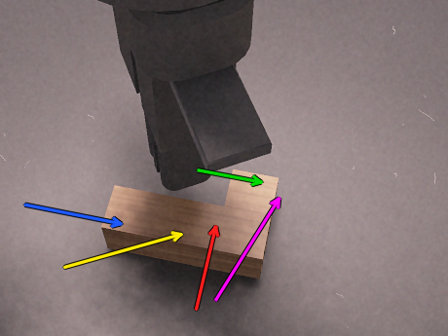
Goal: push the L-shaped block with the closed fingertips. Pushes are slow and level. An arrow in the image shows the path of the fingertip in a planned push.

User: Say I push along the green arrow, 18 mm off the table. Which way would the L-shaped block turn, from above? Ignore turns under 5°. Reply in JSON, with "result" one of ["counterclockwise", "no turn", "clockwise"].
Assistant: {"result": "clockwise"}
